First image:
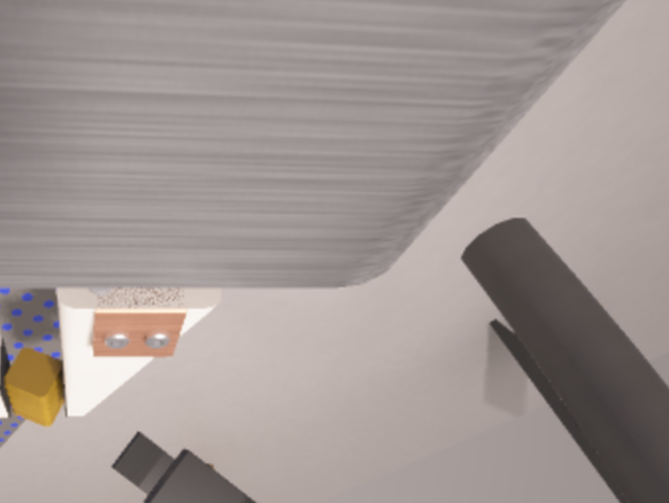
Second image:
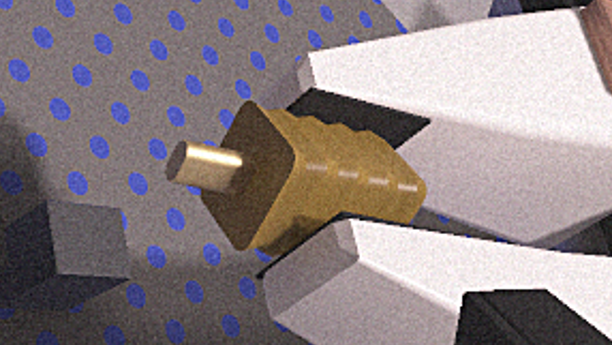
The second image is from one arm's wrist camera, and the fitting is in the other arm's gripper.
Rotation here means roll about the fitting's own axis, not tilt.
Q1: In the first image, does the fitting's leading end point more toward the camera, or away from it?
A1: Away
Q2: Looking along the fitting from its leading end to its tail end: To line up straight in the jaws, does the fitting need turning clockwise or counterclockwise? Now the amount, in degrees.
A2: 25.6 degrees clockwise
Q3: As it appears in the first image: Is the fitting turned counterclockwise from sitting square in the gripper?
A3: No
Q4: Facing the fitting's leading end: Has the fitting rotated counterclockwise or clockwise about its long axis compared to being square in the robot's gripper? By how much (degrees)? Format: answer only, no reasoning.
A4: 25.6 degrees counterclockwise
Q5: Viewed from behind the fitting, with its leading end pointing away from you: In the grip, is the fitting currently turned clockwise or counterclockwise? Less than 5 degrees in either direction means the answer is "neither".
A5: Clockwise
